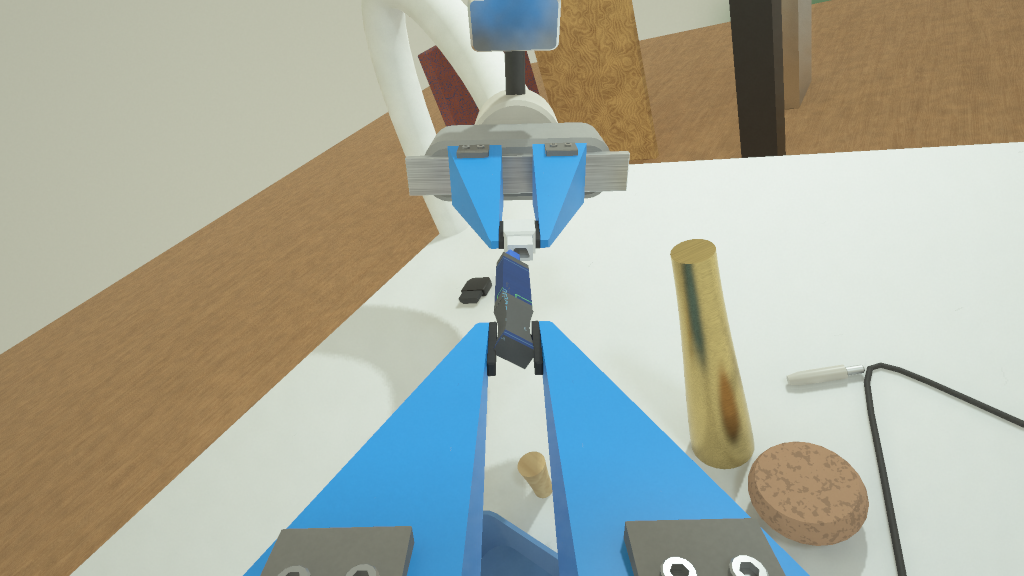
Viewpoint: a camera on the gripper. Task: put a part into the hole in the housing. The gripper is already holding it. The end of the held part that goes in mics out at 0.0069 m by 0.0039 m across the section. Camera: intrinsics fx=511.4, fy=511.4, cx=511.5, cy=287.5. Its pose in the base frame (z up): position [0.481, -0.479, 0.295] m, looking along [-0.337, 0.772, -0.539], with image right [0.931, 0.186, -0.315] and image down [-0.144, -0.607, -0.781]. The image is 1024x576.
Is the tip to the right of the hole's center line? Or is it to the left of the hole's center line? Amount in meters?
0.0031 m left
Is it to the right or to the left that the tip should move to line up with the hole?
Right
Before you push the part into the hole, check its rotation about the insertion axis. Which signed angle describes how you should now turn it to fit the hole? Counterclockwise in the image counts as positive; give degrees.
+32°
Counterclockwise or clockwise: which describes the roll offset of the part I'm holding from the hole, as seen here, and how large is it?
Clockwise, 32°.
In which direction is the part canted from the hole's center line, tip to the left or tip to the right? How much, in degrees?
0°
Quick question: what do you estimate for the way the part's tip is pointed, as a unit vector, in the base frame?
[-0.25, 0.96, -0.14]
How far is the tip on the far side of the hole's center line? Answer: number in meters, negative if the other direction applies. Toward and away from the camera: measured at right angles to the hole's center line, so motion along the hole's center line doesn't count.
+0.0001
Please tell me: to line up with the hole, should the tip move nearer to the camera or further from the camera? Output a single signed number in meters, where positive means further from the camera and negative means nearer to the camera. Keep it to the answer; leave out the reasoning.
-0.0001
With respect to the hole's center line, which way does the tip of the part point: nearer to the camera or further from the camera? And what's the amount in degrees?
3° further
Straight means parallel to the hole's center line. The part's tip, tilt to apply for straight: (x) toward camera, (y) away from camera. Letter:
x
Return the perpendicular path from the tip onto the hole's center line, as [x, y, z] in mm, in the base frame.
[3.0, 0.7, -0.7]
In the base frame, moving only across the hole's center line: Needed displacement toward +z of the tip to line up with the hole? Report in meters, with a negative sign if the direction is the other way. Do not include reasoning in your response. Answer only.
-0.0007
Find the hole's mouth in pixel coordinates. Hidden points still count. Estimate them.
(520, 253)
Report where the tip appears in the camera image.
(512, 255)
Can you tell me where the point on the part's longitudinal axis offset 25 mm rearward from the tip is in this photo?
(512, 283)
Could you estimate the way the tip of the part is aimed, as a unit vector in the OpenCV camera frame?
[-0.01, -0.43, 0.90]
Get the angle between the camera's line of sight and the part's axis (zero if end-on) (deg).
22
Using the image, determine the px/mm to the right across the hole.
2.6
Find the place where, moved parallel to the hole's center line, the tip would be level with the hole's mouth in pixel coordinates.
(512, 253)
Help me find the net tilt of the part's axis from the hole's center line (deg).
3
